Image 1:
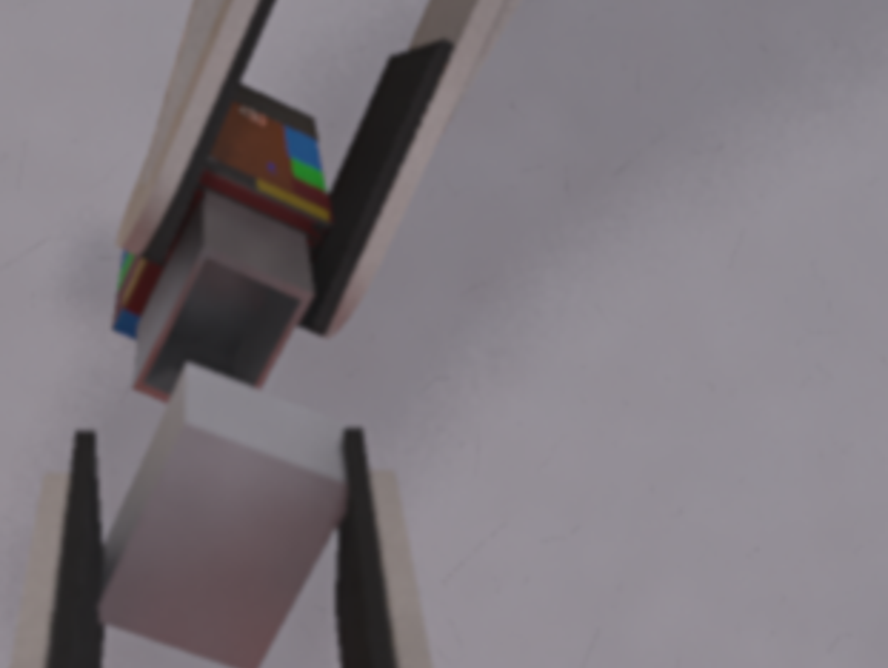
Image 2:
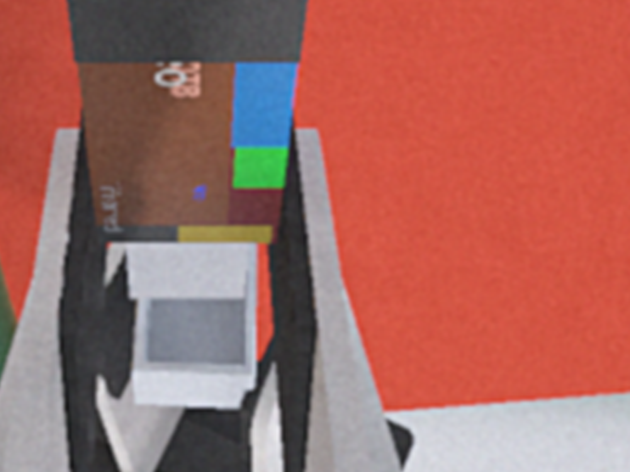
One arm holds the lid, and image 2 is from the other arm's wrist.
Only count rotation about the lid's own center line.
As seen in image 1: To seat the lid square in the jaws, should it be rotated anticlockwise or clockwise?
Anticlockwise
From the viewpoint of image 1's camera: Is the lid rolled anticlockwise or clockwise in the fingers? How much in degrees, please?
Clockwise, 24°
